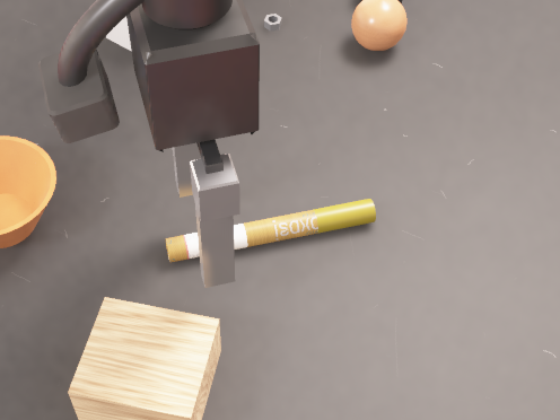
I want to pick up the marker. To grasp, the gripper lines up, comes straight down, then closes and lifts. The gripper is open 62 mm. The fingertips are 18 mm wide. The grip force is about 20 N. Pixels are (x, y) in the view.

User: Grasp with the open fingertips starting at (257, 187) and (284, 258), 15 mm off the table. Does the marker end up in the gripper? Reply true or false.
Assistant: false
